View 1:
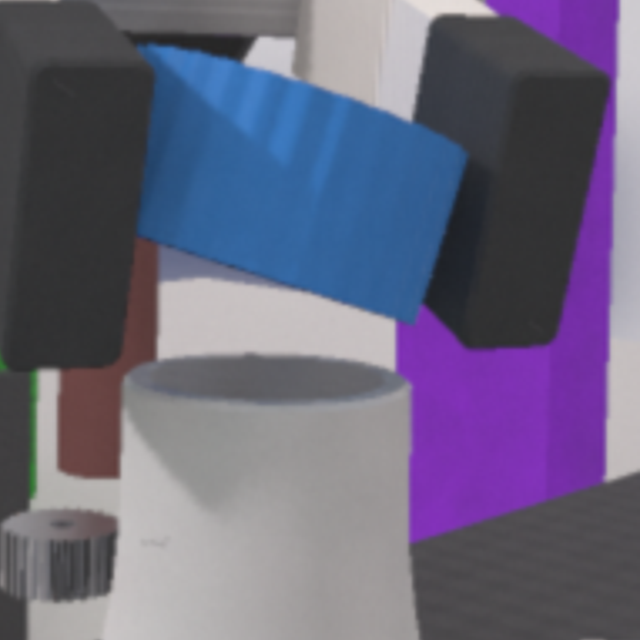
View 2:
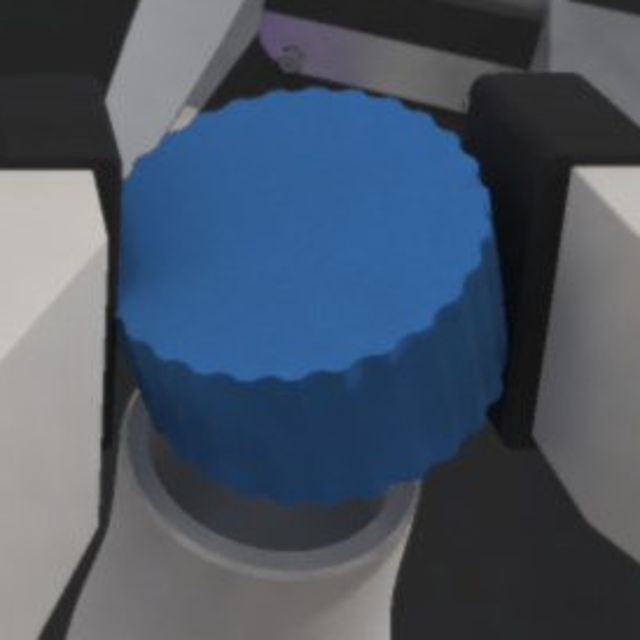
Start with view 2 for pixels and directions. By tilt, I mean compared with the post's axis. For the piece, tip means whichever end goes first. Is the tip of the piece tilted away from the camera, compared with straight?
Yes
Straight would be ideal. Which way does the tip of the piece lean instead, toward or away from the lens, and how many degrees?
Away from the lens, 7.0°
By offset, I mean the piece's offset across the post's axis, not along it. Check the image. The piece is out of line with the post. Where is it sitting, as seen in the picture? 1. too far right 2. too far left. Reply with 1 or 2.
1
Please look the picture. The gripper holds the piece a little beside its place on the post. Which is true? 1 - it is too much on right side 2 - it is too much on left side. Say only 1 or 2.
1
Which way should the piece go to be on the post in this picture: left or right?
left
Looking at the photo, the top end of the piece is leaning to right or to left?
left
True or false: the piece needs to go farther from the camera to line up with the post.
False
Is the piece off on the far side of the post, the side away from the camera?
Yes
